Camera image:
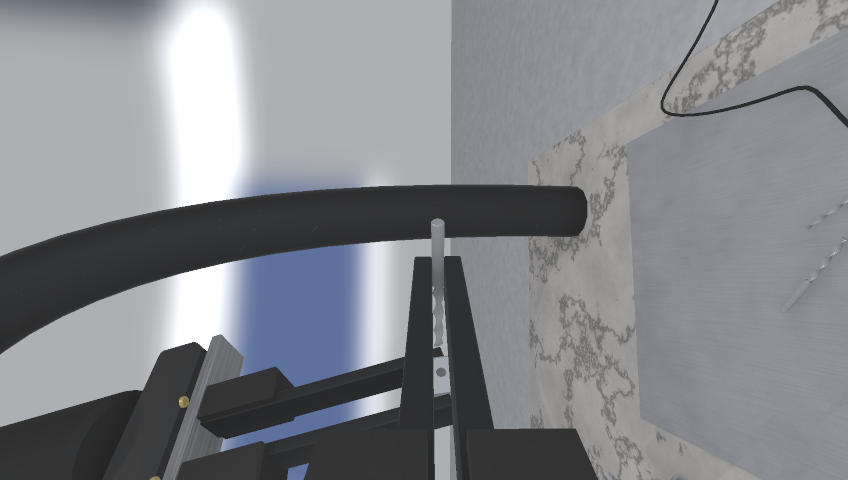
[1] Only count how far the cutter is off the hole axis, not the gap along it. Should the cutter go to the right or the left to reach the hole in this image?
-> The right

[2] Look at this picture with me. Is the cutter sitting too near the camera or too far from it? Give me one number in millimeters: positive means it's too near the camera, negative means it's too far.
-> -1 mm
